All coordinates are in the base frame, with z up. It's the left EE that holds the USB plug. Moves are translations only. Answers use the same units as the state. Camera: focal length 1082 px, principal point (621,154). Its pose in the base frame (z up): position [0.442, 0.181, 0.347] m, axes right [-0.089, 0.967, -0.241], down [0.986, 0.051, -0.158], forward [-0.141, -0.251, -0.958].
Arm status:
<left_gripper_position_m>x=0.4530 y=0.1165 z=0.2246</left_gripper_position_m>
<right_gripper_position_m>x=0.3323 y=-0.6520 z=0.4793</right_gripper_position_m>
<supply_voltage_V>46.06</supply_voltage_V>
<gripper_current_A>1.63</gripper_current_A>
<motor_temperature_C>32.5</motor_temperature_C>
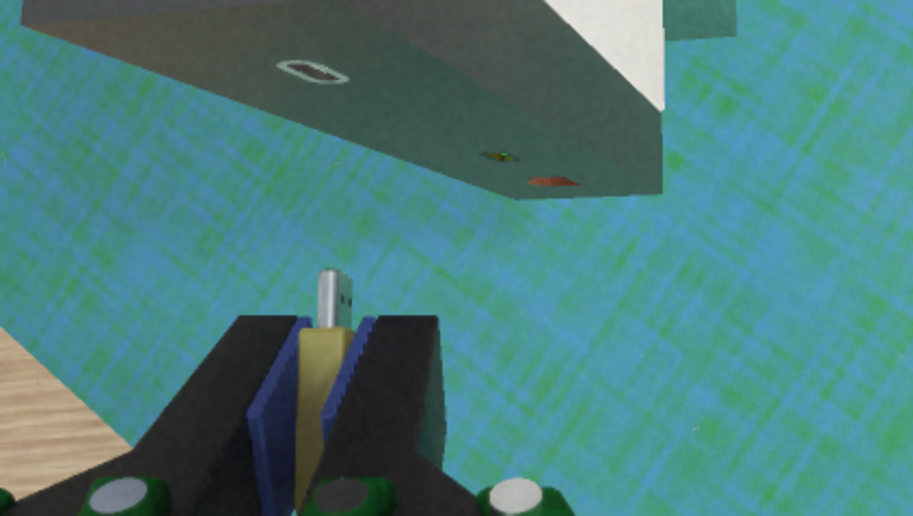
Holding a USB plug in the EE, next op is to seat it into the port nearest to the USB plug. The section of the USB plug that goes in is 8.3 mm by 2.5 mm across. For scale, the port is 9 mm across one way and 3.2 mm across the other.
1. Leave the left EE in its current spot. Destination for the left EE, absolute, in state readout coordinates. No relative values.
x=0.4530 y=0.1165 z=0.2246
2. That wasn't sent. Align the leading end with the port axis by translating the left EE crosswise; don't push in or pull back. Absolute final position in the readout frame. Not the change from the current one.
x=0.4530 y=0.1163 z=0.2314
